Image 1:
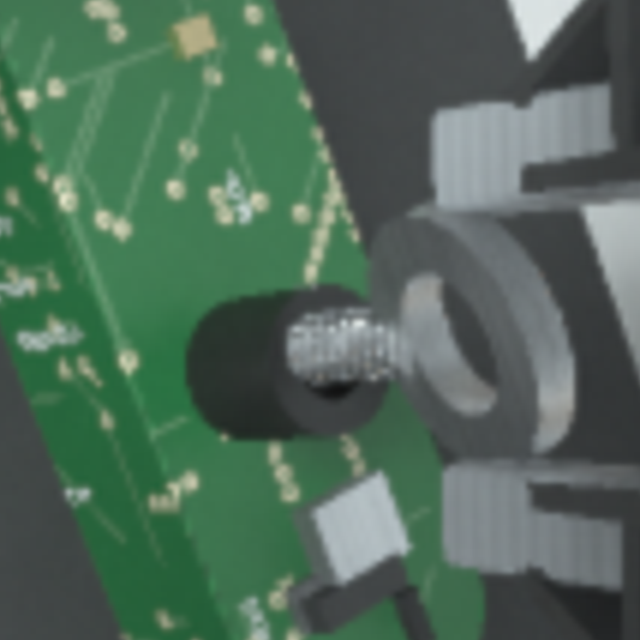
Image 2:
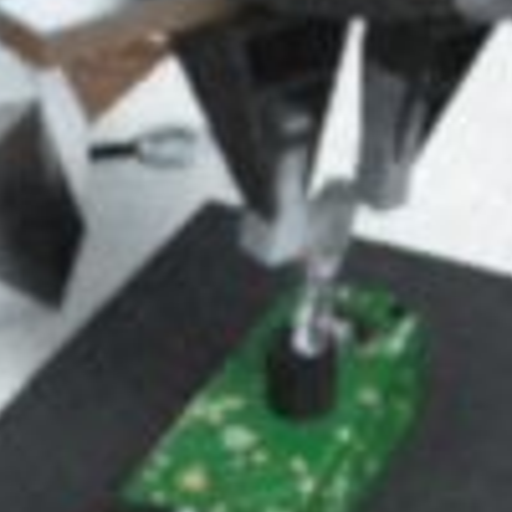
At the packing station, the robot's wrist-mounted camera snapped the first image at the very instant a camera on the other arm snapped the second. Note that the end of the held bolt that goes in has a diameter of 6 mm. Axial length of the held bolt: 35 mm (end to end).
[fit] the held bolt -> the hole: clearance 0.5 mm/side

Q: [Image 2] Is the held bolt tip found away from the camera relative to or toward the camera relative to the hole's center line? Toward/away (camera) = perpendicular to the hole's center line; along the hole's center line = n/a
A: toward

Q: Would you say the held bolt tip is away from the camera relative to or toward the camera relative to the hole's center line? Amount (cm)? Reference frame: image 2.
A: toward, 0.25 cm

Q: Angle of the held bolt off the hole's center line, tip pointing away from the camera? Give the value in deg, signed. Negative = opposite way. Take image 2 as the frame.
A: 5

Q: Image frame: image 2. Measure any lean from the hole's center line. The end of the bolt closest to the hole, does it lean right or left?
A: It leans left.

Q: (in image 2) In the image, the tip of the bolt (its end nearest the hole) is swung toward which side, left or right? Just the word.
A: left
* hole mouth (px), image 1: (331, 359)
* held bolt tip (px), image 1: (315, 348)
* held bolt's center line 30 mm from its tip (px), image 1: (507, 332)
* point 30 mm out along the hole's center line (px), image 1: (568, 331)
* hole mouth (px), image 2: (300, 340)
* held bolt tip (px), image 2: (306, 343)
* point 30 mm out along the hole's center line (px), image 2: (300, 196)
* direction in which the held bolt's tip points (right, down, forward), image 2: [-0.17, 0.73, 0.66]
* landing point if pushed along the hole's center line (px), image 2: (306, 349)
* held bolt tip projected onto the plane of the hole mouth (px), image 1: (307, 348)

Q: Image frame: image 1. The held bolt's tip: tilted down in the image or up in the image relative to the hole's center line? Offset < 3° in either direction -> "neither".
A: neither

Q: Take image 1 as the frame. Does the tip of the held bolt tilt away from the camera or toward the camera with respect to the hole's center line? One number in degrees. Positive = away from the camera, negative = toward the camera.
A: 8
